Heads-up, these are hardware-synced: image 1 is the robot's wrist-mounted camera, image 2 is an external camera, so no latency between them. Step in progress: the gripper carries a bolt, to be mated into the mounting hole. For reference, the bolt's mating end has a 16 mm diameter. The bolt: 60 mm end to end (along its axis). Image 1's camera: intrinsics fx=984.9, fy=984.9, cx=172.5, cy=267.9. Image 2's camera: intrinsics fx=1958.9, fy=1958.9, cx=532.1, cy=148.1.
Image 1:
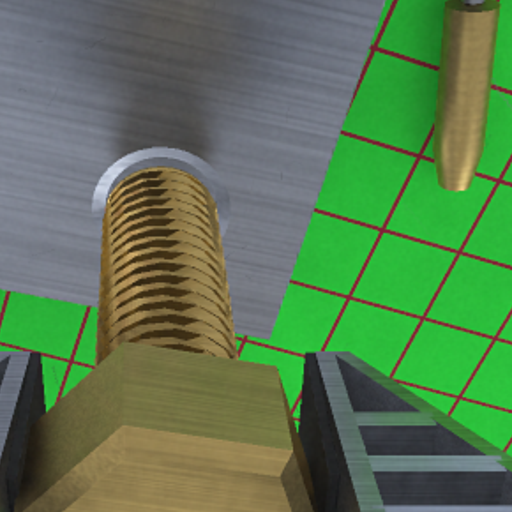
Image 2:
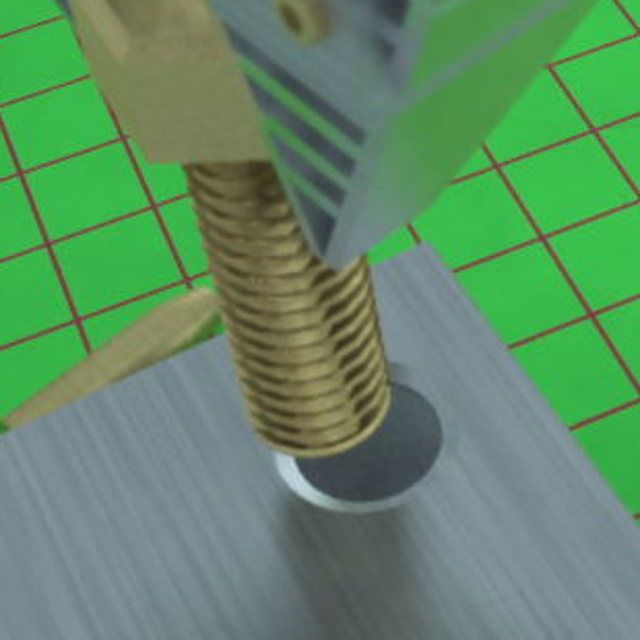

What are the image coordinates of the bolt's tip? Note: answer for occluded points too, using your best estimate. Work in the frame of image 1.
x=160, y=214

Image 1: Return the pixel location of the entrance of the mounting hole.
x=161, y=211

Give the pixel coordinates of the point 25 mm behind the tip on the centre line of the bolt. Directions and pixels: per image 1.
x=164, y=319

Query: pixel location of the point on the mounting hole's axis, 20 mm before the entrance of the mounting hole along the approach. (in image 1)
x=159, y=282

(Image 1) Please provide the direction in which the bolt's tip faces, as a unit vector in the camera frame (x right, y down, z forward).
[-0.03, -0.54, 0.84]

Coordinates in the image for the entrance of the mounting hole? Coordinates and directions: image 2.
x=366, y=434

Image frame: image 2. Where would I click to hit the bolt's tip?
x=319, y=403

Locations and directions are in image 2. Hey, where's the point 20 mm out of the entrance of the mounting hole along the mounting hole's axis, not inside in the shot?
x=344, y=319

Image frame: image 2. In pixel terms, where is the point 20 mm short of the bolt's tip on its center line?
x=292, y=275

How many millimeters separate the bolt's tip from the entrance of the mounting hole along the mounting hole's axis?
10.3 mm

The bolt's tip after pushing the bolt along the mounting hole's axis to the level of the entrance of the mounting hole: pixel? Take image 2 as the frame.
x=331, y=460

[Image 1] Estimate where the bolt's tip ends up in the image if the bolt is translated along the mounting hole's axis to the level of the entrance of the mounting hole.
x=160, y=181

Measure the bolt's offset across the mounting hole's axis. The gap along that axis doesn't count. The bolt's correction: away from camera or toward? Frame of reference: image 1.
Away from the camera.

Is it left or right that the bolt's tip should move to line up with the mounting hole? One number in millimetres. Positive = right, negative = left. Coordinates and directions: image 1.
+0.2

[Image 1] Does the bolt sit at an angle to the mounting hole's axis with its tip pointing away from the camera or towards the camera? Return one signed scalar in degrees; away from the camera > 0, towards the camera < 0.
-1
